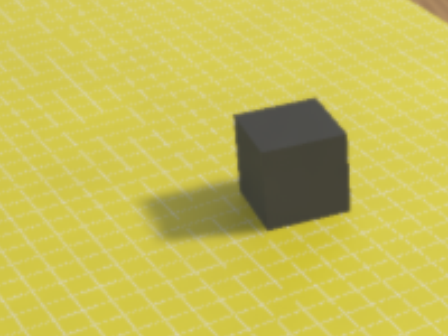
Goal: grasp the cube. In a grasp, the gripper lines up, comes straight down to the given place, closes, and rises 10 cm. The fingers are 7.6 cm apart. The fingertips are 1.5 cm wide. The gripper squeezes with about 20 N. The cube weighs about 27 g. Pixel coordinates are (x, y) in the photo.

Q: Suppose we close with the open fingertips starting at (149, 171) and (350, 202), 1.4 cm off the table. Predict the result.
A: It slips out as the fingers close.
